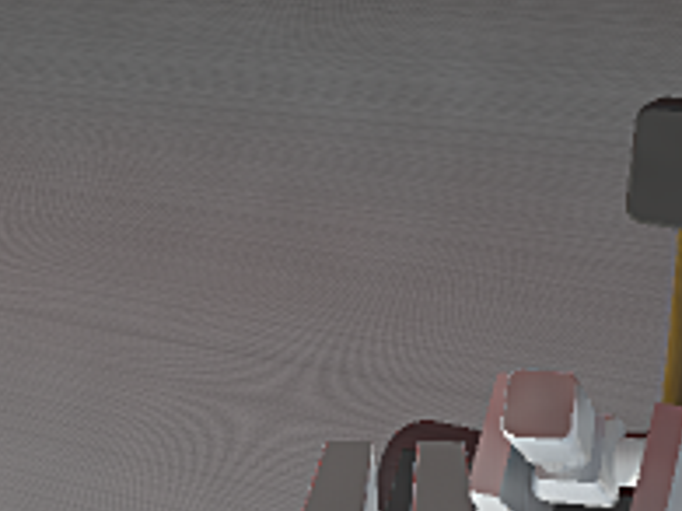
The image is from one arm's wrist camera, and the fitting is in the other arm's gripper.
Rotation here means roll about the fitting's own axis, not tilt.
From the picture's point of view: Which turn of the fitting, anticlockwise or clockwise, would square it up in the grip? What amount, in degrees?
clockwise, 7 deg
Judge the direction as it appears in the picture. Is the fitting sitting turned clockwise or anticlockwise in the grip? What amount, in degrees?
anticlockwise, 7 deg
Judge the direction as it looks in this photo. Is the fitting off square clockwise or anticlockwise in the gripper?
anticlockwise
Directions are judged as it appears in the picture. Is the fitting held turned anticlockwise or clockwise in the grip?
anticlockwise
